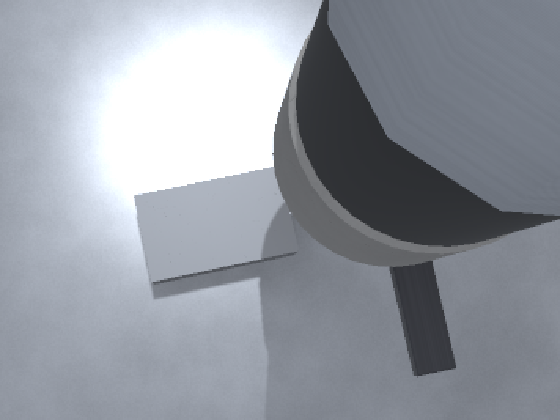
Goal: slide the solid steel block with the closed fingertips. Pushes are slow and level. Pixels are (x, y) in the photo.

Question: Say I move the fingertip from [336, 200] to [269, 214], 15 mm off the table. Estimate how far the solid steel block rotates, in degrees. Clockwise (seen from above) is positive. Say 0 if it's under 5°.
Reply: 0
